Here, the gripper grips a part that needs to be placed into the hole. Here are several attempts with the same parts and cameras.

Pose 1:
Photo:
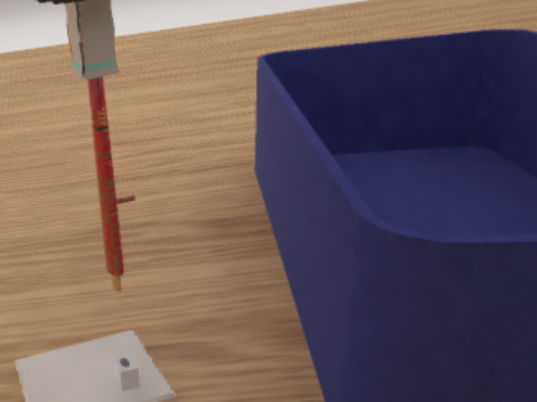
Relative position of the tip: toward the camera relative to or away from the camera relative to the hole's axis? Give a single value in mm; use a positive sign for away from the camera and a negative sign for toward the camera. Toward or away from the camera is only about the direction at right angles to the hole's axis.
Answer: 0.0
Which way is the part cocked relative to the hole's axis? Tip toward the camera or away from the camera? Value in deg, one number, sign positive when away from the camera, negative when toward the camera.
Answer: 0.0
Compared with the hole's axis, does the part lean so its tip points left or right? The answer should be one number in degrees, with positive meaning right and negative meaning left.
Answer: 0.0
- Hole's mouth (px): [124, 362]
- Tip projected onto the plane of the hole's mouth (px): [124, 362]

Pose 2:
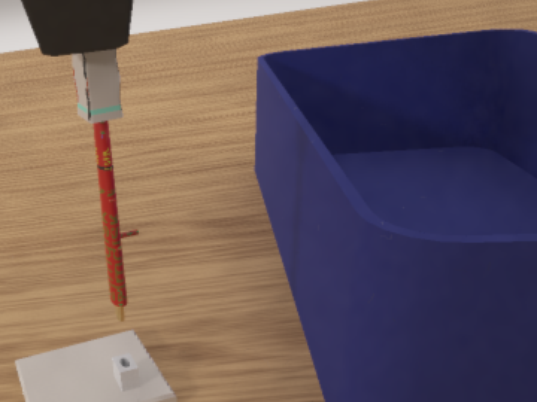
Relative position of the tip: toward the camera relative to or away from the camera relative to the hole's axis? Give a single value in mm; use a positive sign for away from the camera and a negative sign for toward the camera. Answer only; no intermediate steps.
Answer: 0.0
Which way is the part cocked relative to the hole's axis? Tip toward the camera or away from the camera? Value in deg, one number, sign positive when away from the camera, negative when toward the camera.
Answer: 0.0
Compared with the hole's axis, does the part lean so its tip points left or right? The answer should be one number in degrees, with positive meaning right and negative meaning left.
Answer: -0.1
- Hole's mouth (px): [124, 362]
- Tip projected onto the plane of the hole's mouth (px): [125, 362]

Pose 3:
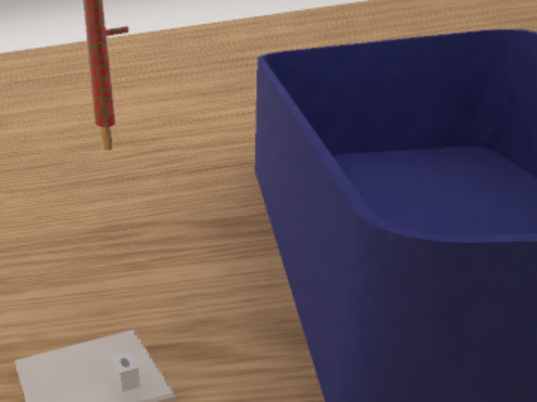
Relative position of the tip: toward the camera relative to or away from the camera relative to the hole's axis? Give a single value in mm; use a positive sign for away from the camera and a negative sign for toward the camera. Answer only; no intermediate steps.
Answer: -3.0
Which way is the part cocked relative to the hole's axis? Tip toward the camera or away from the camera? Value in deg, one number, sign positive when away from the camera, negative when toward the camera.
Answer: 0.0
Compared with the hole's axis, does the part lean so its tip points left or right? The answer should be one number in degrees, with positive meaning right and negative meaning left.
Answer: 0.0
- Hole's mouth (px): [124, 362]
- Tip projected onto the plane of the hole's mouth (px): [129, 369]

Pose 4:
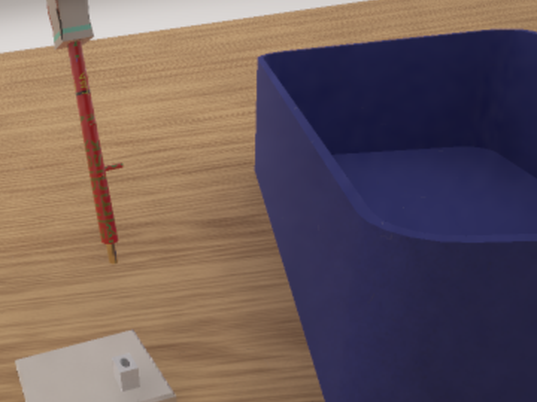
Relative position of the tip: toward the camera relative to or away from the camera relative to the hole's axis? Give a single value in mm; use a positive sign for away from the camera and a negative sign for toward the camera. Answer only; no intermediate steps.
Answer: +2.0
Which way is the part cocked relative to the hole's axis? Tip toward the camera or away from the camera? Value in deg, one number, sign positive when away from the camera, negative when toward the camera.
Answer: -13.9
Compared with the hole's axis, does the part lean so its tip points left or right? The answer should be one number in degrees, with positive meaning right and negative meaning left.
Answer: +4.1
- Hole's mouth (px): [124, 362]
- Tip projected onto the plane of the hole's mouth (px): [123, 357]

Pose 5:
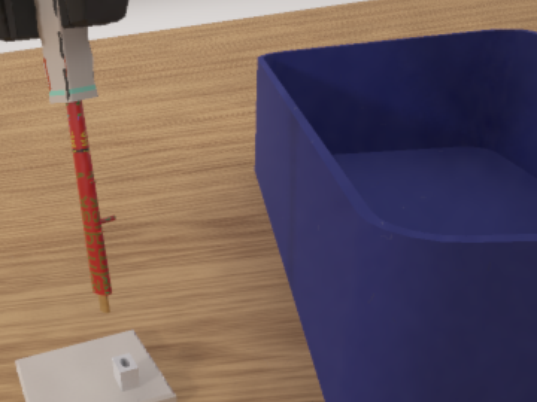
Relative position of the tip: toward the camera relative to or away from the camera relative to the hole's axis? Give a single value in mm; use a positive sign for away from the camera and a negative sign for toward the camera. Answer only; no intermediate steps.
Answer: -0.7
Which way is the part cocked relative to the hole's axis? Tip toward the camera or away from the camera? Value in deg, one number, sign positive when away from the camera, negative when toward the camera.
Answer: -8.4
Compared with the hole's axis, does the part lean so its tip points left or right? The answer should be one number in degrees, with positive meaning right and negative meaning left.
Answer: +1.7
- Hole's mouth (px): [124, 362]
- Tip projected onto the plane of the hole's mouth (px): [111, 365]

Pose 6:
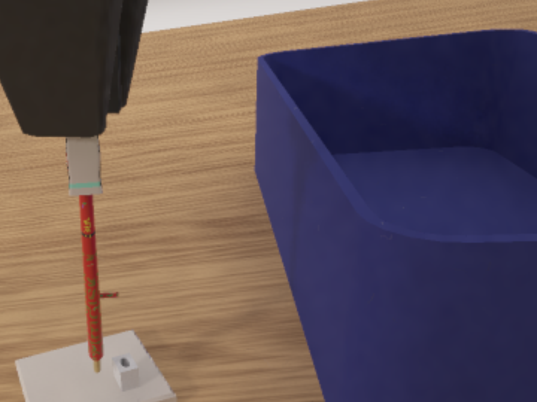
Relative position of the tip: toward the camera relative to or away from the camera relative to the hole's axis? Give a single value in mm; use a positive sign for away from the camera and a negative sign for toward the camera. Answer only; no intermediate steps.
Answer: -1.5
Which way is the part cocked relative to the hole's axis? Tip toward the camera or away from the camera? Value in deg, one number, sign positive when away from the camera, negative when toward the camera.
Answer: +1.4
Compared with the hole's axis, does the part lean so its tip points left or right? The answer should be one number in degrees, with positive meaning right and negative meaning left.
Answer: -3.1
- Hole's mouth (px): [124, 362]
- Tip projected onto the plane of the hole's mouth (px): [97, 369]

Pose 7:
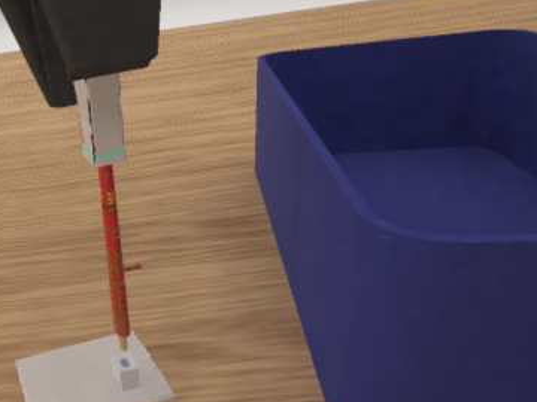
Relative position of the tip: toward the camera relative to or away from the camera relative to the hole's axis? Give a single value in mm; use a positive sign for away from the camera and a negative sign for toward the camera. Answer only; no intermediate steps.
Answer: 0.0
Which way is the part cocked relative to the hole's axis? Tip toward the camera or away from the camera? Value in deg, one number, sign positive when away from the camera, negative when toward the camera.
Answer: +0.2
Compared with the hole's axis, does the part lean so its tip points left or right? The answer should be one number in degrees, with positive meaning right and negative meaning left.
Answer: 0.0
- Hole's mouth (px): [124, 362]
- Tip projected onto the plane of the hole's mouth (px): [125, 362]

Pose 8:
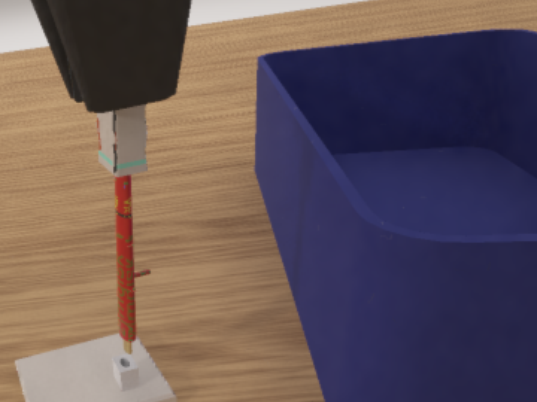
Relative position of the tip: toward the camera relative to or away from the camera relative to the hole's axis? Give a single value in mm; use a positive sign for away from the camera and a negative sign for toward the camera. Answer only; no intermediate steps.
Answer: -0.3
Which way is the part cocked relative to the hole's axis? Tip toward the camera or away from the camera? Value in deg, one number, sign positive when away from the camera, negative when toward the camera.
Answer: +4.0
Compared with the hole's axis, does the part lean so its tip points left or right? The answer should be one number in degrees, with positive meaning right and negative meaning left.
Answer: -3.0
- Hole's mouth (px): [124, 362]
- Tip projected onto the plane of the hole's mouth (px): [129, 363]
